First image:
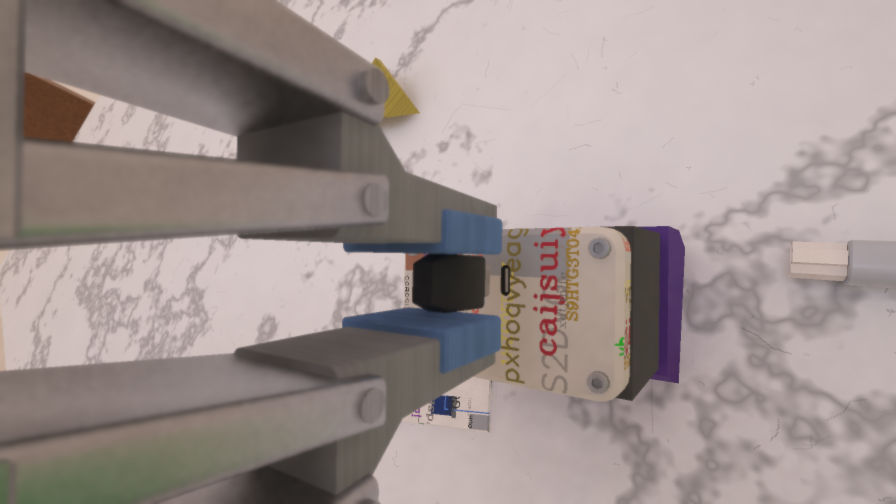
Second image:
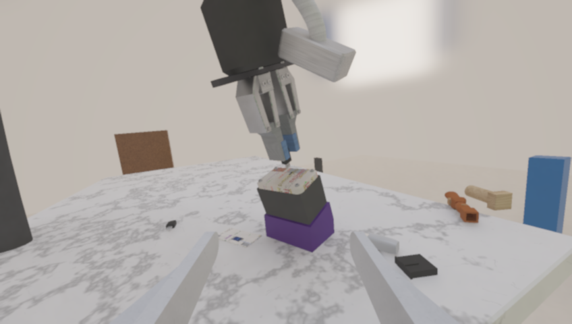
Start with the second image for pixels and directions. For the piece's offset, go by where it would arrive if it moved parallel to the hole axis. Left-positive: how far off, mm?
1 mm
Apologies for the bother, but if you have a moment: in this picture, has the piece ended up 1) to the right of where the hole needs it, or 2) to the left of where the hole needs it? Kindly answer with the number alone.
2
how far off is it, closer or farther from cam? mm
farther, 1 mm
